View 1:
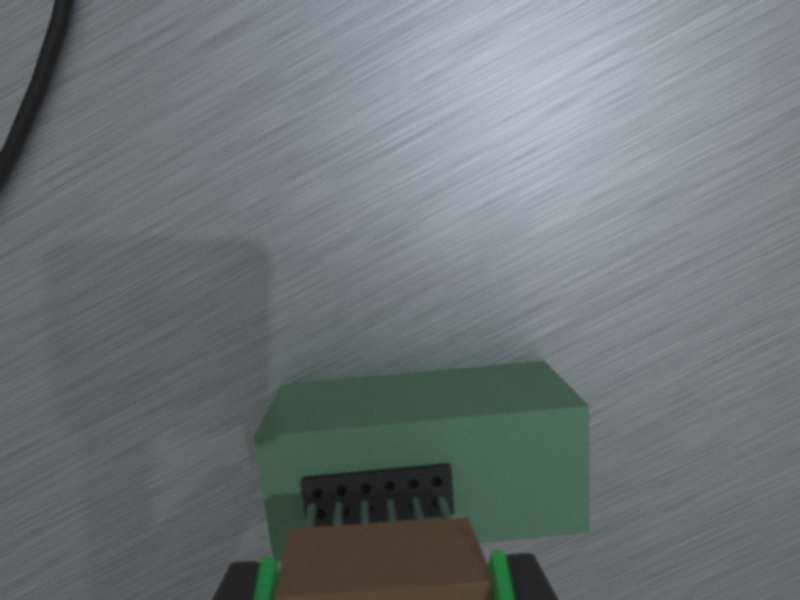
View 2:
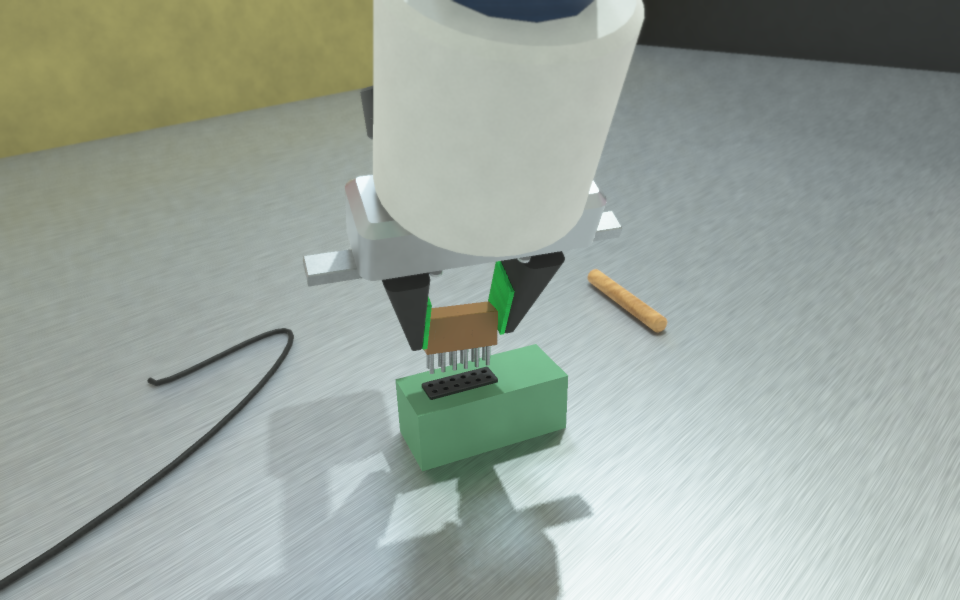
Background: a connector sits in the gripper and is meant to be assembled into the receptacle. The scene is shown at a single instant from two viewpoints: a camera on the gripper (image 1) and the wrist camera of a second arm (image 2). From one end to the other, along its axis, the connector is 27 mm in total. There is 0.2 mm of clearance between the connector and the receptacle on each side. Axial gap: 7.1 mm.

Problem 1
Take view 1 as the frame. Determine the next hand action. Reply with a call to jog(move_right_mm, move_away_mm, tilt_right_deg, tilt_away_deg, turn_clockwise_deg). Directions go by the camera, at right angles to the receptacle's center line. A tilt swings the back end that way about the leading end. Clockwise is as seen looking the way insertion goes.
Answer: jog(0.1, 1.0, -3, 4, -5)
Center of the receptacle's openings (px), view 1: (378, 499)
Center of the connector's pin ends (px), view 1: (377, 516)
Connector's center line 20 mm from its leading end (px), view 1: (384, 591)
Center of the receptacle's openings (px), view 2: (459, 380)
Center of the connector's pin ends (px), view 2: (458, 366)
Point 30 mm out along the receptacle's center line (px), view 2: (457, 321)
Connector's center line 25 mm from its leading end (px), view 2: (458, 313)
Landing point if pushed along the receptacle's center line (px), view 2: (459, 379)
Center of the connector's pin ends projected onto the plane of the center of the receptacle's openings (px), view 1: (378, 495)
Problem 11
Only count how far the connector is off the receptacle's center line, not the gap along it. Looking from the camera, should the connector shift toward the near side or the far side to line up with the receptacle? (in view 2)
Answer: Near side
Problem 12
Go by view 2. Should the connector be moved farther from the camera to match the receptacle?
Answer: No
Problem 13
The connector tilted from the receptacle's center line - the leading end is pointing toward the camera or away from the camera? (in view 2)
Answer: Toward
